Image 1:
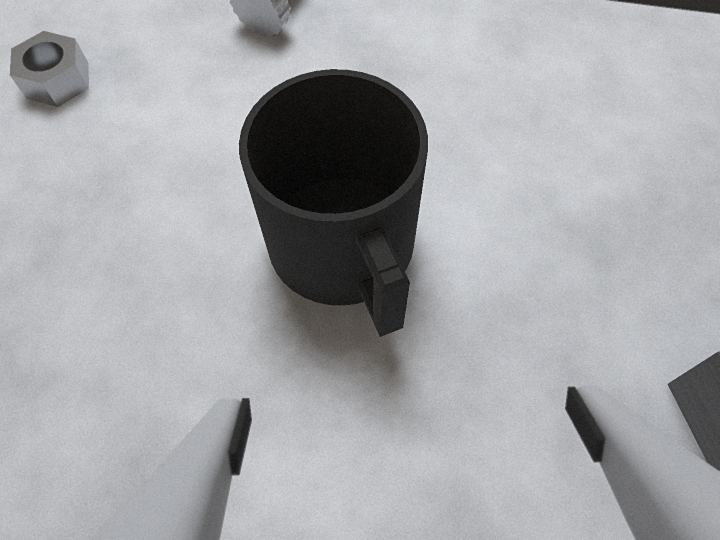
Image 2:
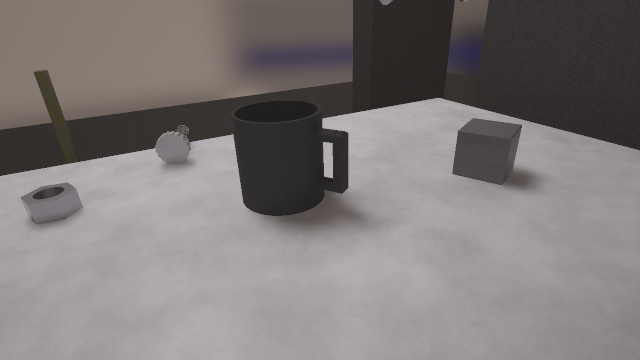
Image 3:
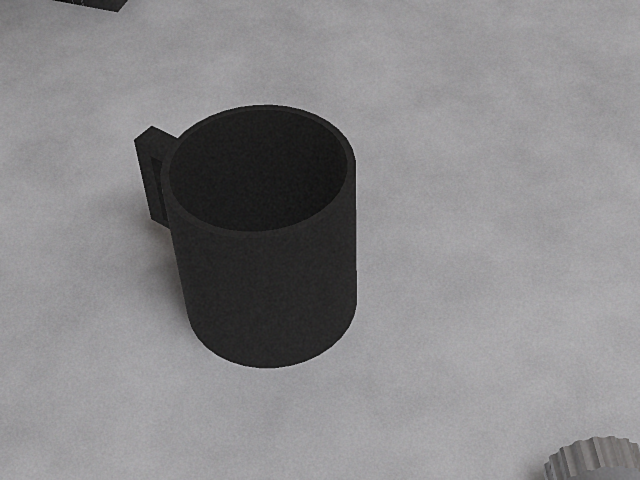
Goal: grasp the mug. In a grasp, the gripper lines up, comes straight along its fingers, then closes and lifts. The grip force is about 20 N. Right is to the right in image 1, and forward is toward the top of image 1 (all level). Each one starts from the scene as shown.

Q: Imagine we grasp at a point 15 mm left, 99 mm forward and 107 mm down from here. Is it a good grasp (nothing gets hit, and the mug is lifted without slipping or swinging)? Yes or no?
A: Yes

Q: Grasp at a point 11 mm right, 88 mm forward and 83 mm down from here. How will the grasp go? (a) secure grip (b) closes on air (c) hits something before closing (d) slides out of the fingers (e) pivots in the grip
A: b

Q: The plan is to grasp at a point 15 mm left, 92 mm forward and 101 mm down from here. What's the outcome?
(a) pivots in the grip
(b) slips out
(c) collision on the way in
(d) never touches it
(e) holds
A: e

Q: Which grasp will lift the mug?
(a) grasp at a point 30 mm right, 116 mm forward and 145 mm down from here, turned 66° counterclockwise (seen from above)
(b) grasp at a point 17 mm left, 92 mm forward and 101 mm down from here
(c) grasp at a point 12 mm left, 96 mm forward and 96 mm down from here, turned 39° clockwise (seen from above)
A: (b)

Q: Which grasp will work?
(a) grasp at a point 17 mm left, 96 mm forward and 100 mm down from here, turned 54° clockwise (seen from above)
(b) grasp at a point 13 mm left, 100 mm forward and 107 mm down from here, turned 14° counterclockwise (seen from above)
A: (b)
